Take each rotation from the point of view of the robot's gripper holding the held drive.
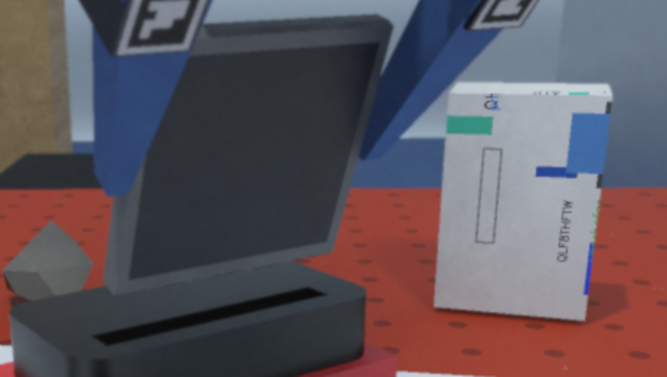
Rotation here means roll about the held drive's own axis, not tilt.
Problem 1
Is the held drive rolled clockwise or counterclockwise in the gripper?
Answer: counterclockwise
